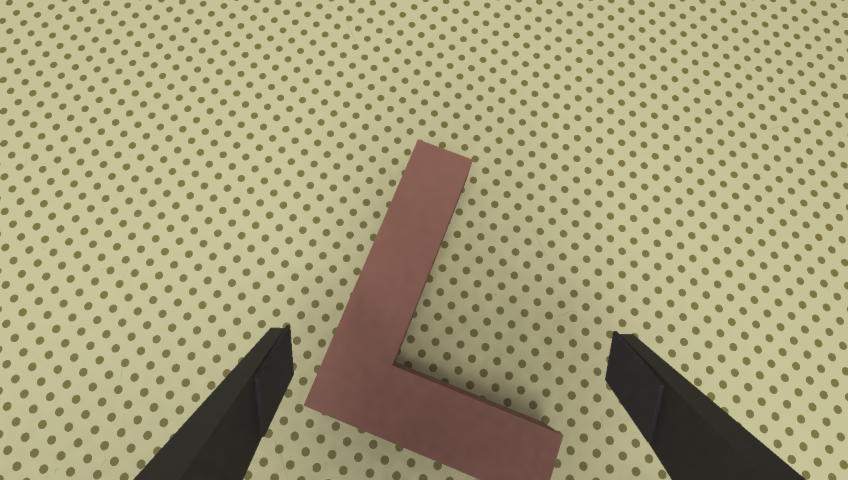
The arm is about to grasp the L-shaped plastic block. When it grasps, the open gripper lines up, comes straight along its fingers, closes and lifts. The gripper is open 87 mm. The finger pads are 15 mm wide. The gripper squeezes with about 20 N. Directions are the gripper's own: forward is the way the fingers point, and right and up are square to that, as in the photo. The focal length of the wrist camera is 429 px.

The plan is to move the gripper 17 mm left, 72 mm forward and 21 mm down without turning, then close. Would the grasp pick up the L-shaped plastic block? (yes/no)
yes

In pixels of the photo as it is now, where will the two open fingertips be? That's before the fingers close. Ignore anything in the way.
(303, 304) and (498, 308)

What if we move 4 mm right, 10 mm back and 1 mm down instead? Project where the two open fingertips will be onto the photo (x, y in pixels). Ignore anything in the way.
(297, 377) and (640, 382)

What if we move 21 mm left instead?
(214, 348) and (532, 354)

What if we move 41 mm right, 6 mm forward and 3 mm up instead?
(443, 329) and (743, 335)
